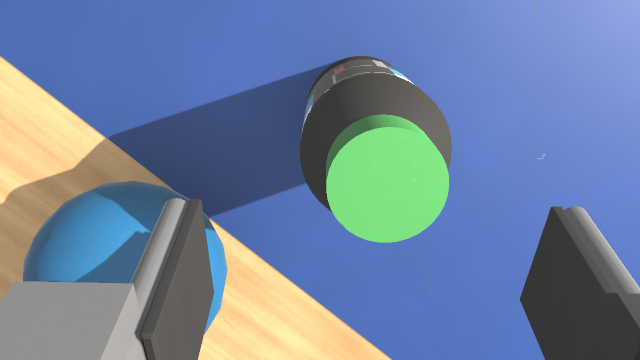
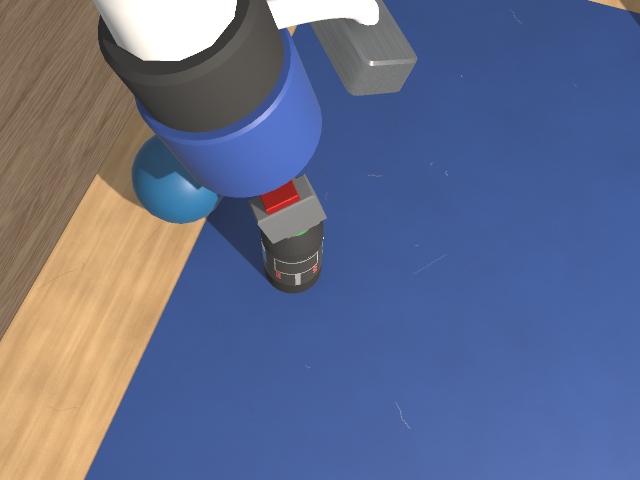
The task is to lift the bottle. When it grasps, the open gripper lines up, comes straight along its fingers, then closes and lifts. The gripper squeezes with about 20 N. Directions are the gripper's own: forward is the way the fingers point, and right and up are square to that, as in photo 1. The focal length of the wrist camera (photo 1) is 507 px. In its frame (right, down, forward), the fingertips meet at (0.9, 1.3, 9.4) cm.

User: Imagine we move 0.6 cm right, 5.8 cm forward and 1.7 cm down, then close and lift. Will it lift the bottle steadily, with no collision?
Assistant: Yes.
